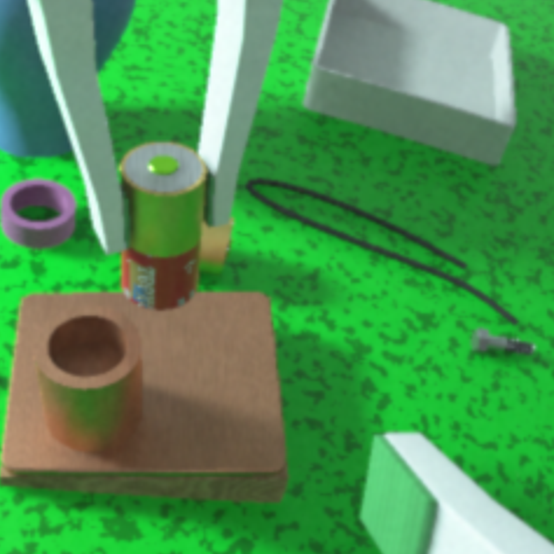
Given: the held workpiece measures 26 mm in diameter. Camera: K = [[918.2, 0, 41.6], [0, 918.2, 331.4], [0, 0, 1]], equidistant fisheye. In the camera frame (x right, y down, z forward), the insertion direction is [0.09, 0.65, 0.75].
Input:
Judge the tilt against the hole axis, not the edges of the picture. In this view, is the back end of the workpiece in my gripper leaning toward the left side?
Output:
No

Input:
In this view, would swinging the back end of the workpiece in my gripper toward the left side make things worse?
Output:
No

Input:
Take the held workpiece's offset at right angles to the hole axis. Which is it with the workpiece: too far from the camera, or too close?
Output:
Too far from the camera, 20 mm.

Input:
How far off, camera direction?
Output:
20 mm too far from the camera.

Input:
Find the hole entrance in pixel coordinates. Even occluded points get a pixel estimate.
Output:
(87, 345)

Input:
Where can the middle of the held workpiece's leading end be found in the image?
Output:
(159, 283)

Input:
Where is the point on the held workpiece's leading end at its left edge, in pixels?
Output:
(121, 283)

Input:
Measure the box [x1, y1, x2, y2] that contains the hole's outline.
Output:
[47, 315, 127, 376]

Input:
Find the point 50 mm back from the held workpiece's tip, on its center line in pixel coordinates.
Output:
(163, 166)

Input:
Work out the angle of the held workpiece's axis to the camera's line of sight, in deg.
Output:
45°

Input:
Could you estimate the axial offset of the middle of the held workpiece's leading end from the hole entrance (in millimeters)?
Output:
7 mm

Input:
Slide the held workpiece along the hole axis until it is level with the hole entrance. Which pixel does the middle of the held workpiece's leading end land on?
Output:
(159, 297)

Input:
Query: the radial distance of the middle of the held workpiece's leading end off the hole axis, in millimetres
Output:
32 mm
